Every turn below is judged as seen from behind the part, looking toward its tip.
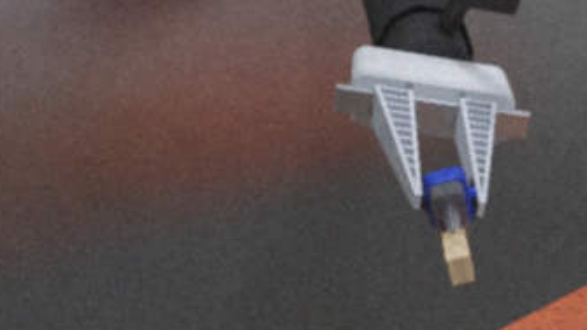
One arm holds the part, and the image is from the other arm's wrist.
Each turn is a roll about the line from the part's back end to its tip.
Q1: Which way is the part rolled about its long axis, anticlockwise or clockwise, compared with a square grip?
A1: Clockwise

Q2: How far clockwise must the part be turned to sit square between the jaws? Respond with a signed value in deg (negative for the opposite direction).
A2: -22
